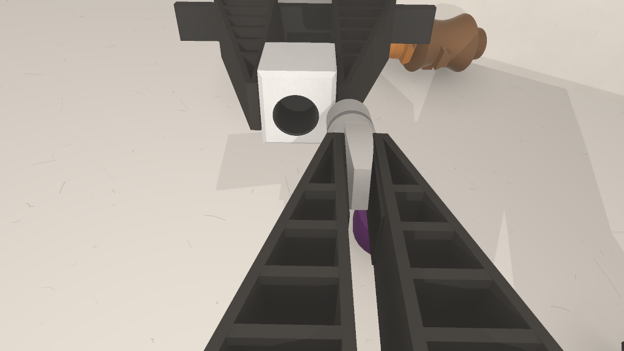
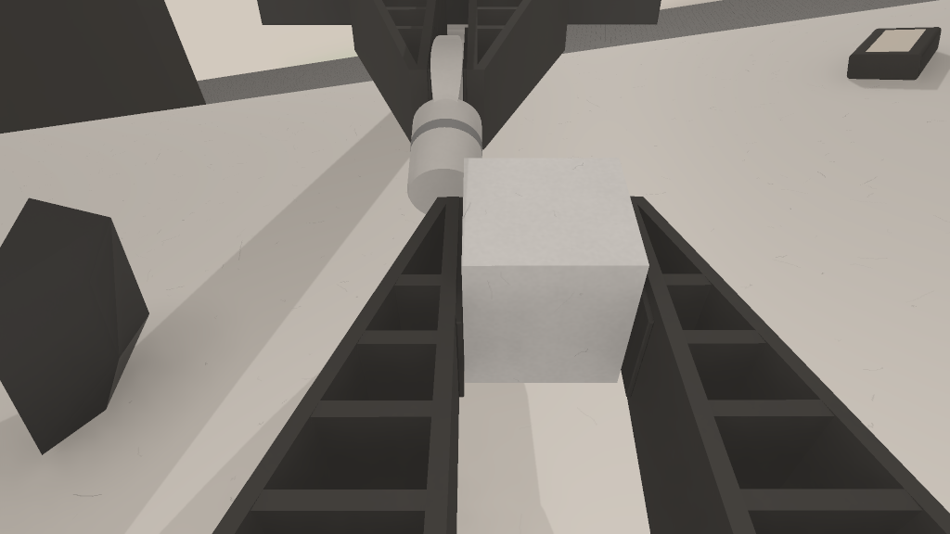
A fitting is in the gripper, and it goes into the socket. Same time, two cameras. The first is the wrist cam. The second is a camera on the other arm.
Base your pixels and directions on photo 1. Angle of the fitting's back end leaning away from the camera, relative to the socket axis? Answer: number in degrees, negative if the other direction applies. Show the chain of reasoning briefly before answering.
Tip at (348, 119)
30 mm back along its center line: (356, 164)
If it were straight, that would be at (354, 178)
The difference has a component of 13.3 px towards the camera
At about 3.13 px/mm, that's 13.3 / 3.13 = 4.2 mm
Its back end leans asin(4.2 / 30) = 8° that way, so its tip points away from the camera
Final answer: -8

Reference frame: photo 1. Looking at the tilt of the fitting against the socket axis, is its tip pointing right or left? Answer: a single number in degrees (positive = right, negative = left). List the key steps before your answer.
Tip at (348, 119)
30 mm back along its center line: (356, 164)
If it were straight, that would be at (354, 178)
The difference has a component of 1.0 px right
At about 3.94 px/mm, that's 1.0 / 3.94 = 0.3 mm
Its back end leans asin(0.3 / 30) = 1° that way, so its tip points left
Final answer: -1

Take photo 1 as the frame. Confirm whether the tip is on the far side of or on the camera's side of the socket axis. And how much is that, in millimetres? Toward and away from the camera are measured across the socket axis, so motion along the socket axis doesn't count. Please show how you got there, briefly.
Photo 1: tip at (348, 119), socket at (295, 116)
Photo 2: tip at (444, 194), socket at (538, 223)
Let g be the gap along the axis, d the offset away from photo 1's camera, and s the offset to the right in photo 1
s ≈ 16.8 mm
In photo 1 it looks -0.6 mm out along the axis: 0.5 g + 0.86 d - 0.11 s = -0.6
In photo 2 it looks 7.1 mm out along the axis: 0.66 g - 0.74 d + 0.13 s = 7.1
Solving: g = 5.5 mm, d = -1.7 mm
Final answer: 1.7 mm to the camera's side
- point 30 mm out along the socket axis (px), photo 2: (528, 130)
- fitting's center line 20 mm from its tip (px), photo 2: (447, 122)
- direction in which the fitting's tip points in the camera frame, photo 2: [0.00, 0.80, -0.60]
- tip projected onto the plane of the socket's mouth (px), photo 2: (443, 213)
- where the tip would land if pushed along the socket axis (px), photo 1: (347, 110)

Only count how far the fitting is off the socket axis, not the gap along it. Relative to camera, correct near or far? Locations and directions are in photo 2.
Far

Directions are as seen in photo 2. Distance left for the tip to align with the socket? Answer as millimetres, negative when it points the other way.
-16.7

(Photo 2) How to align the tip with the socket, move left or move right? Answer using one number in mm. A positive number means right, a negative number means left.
+16.7
